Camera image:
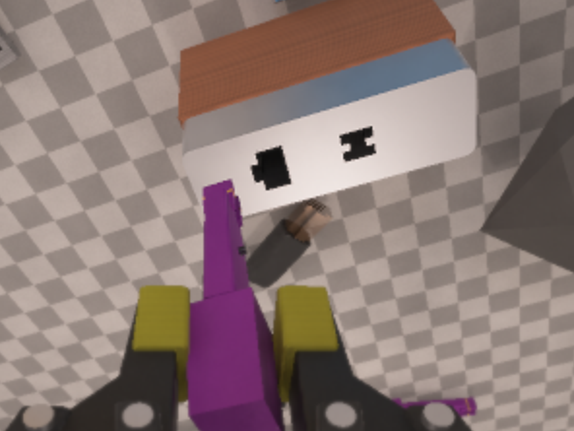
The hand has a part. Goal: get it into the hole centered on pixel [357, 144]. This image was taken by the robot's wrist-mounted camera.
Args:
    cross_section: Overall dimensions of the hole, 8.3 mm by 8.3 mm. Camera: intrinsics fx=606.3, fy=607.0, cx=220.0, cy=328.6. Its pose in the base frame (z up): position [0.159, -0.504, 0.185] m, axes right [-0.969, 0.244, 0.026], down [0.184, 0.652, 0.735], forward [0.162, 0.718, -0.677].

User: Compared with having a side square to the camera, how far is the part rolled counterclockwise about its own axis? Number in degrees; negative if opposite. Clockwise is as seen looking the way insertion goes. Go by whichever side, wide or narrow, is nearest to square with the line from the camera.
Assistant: 15.0
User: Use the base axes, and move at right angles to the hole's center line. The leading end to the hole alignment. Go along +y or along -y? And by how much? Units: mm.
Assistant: 5.6 mm +y
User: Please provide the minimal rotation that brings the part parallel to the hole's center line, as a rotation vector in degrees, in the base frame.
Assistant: [3, 0, 0]
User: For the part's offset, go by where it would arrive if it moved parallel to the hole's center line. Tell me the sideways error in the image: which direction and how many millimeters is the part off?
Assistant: Left, 35.4 mm
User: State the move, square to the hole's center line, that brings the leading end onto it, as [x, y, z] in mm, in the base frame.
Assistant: [-35.4, 5.6, 0.0]
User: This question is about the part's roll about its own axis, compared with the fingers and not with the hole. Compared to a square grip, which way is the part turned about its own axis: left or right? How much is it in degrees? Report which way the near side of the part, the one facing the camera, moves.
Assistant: 19.4 degrees left
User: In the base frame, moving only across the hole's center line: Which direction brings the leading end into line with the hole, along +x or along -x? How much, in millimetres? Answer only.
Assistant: 35.4 mm -x
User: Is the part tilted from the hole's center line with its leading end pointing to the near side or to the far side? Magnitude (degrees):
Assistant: 3.3 degrees to the near side
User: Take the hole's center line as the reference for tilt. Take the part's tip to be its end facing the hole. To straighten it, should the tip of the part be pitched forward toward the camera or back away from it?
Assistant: The tip should be pitched back away from the camera.
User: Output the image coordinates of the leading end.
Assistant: (221, 194)
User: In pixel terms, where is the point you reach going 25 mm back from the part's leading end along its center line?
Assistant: (227, 266)
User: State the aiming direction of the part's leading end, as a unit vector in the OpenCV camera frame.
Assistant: [-0.05, -0.77, 0.64]
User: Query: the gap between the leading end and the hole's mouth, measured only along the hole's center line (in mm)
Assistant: 16.3
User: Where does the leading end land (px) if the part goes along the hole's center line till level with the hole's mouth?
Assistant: (219, 157)
